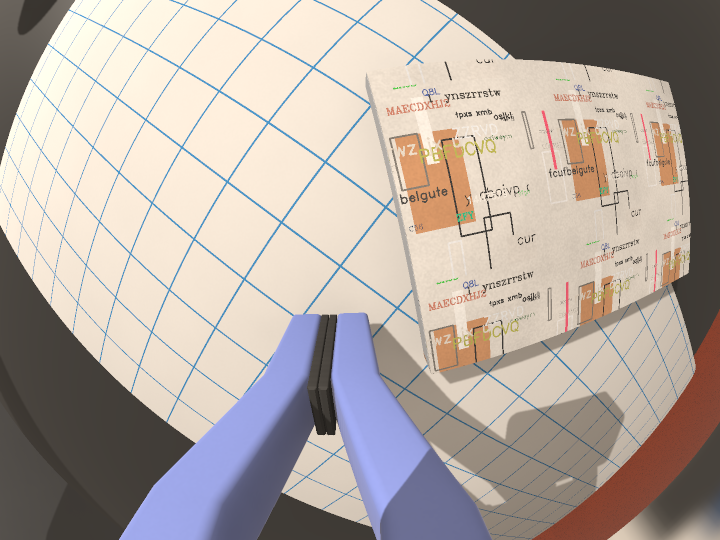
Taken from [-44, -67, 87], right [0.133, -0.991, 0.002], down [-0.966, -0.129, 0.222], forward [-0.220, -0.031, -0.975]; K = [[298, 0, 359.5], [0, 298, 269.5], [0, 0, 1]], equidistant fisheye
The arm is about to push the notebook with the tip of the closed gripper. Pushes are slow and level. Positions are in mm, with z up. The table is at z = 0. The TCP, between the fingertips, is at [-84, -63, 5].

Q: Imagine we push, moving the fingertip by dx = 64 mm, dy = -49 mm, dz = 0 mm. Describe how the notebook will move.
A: It slides, and turns clockwise by about 15° (seen from above).

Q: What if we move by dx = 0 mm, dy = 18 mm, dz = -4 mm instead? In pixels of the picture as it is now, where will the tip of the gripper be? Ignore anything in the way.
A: [278, 324]

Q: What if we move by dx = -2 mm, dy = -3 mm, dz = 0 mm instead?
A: [339, 344]

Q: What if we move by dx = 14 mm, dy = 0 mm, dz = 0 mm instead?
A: [336, 294]
